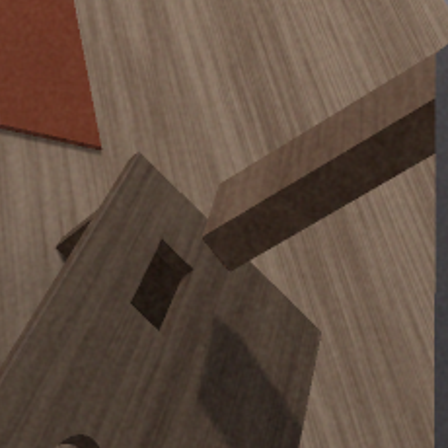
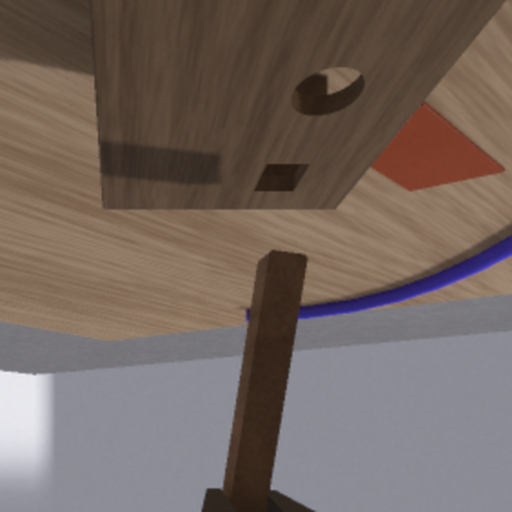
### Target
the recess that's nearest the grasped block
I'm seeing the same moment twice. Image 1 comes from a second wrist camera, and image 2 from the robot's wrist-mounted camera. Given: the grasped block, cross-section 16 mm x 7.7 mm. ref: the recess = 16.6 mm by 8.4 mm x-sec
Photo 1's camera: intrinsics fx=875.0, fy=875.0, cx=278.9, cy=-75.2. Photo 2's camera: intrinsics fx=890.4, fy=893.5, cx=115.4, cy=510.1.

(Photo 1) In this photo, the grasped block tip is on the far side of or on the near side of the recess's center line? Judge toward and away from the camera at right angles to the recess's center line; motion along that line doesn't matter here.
far side

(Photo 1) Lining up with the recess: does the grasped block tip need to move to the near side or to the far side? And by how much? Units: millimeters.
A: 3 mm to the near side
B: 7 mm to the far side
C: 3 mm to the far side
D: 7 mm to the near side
A

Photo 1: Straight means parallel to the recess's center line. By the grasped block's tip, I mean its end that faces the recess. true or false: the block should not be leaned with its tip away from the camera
false

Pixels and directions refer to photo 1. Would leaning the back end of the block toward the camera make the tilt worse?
No

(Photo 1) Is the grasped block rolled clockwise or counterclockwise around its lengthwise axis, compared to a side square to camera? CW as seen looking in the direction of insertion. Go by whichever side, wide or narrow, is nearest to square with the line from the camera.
counterclockwise

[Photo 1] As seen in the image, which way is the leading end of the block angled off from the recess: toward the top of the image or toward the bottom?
top

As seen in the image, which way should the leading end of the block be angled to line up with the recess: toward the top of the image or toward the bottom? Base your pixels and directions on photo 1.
bottom

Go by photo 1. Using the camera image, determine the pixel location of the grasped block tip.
(221, 227)

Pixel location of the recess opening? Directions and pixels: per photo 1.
(163, 285)

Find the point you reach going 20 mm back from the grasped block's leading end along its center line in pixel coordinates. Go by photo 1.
(315, 171)

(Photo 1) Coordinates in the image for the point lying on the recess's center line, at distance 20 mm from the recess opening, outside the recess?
(242, 229)

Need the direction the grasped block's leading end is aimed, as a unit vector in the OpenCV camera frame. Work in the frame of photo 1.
[-0.80, 0.55, 0.23]

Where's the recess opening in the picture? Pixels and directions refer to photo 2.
(280, 178)

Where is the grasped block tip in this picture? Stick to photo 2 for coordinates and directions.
(282, 256)

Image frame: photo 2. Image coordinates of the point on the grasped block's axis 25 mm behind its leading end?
(262, 378)

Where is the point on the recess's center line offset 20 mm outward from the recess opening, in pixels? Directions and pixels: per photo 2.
(279, 278)

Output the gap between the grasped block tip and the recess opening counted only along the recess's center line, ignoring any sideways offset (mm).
15

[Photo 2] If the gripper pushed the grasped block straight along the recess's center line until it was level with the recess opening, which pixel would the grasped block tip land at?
(283, 183)

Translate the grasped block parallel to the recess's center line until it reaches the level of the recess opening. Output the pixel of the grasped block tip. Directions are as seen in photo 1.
(165, 268)

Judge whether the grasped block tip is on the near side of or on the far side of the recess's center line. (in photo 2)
far side

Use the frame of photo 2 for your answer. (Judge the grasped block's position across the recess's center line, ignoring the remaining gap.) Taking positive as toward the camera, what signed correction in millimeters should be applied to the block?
+3 mm
